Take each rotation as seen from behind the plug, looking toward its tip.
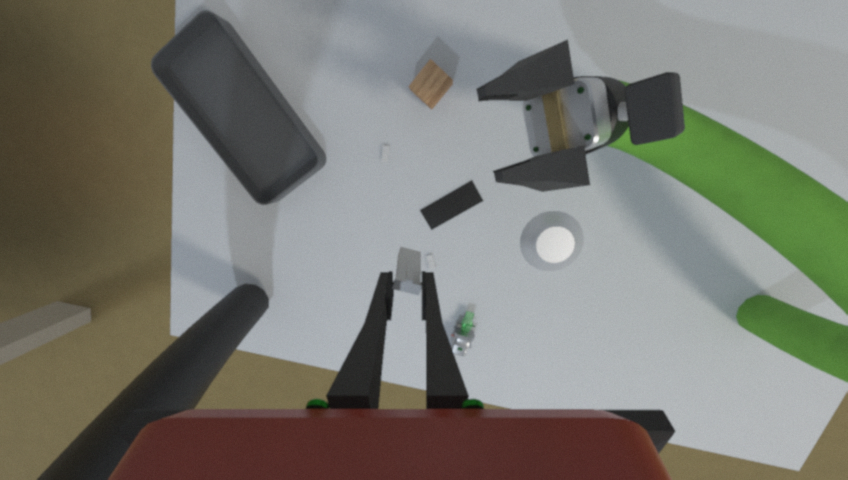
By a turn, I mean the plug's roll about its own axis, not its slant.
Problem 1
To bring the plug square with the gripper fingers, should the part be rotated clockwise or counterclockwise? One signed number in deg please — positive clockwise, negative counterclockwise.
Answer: -17.6
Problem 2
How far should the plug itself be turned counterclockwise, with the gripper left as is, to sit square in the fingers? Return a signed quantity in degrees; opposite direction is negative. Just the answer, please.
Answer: 17.6
